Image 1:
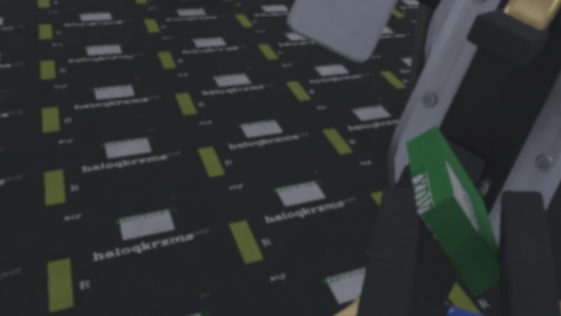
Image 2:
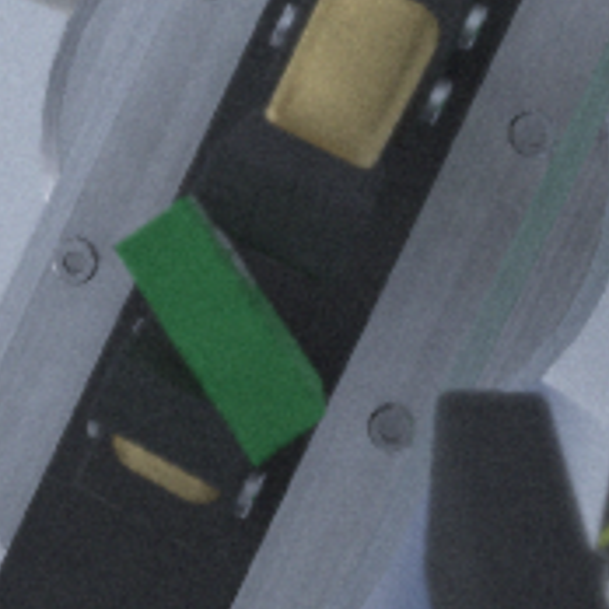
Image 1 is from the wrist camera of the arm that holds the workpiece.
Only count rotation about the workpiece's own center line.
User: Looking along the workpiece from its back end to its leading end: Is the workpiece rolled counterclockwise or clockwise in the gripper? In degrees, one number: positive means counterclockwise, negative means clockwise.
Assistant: 29
